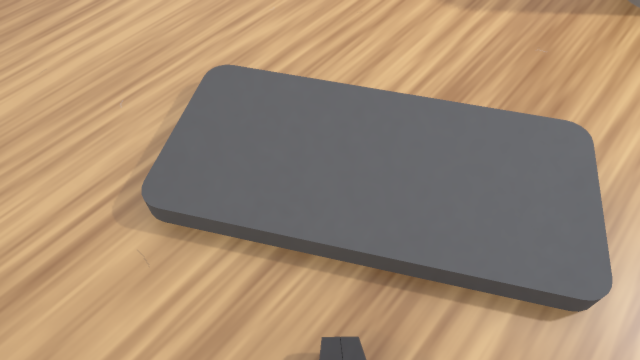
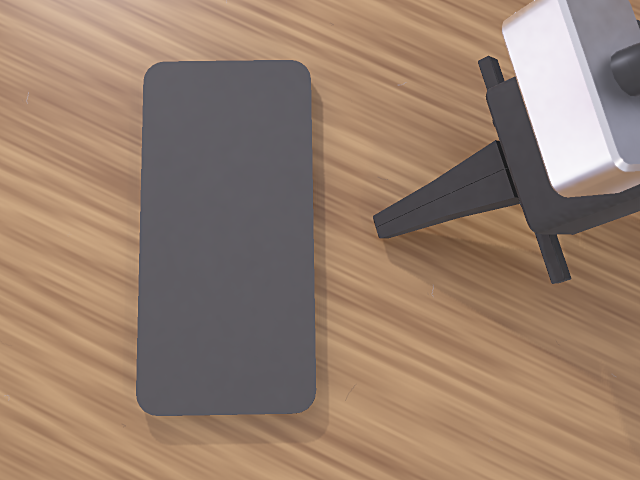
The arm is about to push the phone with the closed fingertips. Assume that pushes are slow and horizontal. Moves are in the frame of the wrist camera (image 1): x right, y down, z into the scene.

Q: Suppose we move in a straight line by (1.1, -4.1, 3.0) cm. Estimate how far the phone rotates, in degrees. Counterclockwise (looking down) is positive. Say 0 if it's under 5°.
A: 0
